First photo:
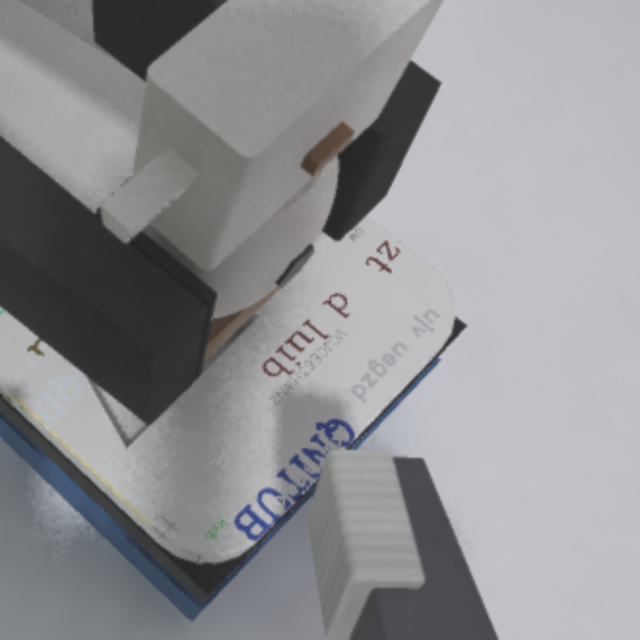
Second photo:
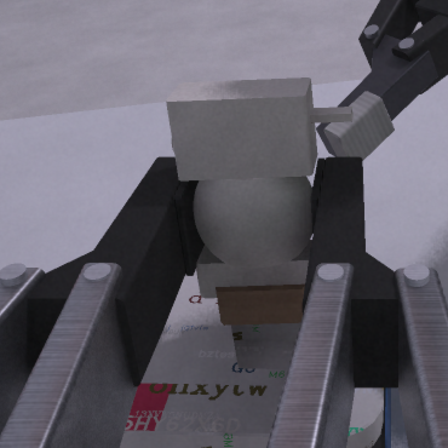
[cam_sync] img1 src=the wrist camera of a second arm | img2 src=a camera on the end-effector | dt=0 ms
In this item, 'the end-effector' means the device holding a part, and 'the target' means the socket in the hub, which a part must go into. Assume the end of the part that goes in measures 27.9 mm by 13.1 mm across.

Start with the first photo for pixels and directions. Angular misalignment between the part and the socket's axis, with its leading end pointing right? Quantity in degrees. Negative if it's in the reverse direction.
-6
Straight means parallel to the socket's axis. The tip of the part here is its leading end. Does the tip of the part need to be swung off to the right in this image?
Yes.
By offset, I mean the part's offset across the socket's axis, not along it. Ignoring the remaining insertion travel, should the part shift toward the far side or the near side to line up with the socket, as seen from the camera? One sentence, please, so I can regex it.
It should shift toward the near side.
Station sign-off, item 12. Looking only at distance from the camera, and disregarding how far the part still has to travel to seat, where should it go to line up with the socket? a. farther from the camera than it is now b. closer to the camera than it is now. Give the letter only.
b
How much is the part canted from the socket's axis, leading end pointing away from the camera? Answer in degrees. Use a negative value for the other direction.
-1
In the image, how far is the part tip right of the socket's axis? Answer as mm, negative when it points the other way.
5.5
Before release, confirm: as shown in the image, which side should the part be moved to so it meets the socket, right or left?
Left
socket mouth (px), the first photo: (158, 349)
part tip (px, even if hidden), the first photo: (196, 313)
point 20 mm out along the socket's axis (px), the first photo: (162, 292)
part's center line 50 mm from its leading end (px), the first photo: (288, 70)
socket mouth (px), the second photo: (290, 344)
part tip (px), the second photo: (267, 308)
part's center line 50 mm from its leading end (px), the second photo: (243, 114)
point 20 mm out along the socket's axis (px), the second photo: (288, 277)
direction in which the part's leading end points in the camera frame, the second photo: [0.05, 0.93, 0.37]
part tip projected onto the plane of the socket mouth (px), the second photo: (269, 336)
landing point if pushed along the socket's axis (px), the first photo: (192, 337)
